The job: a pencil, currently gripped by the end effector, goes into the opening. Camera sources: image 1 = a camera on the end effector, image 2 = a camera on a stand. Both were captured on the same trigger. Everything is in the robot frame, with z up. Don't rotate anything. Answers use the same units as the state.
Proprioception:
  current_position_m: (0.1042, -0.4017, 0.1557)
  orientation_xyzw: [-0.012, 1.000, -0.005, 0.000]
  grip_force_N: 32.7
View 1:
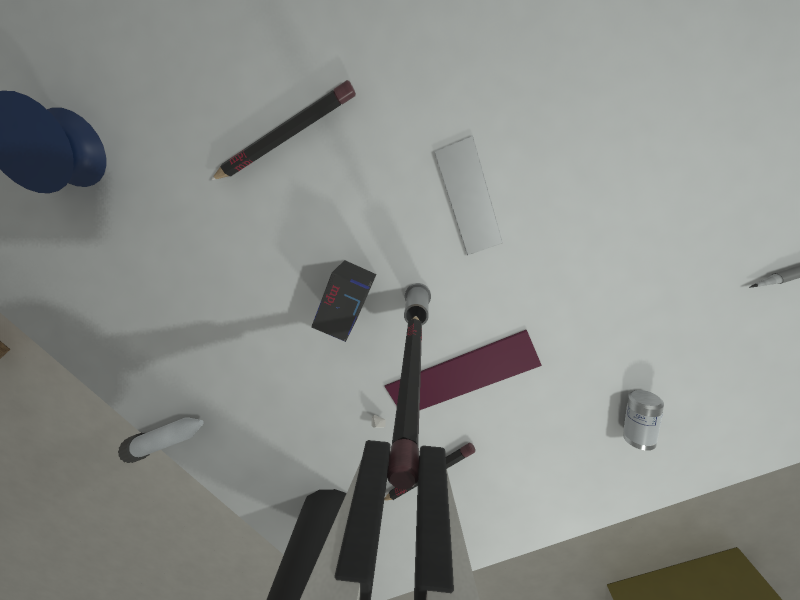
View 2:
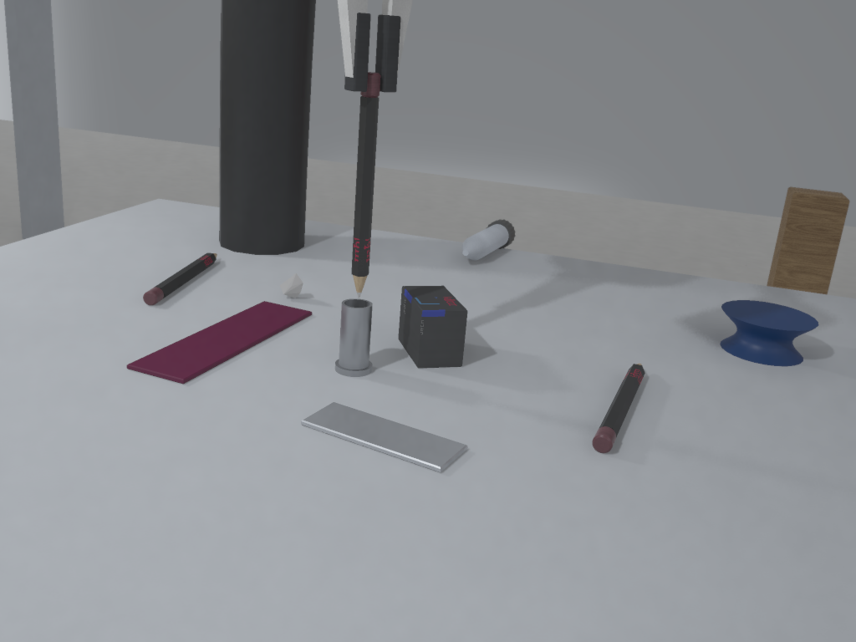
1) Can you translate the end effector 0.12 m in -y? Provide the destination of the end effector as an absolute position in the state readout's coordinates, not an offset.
(0.1042, -0.5217, 0.1557)
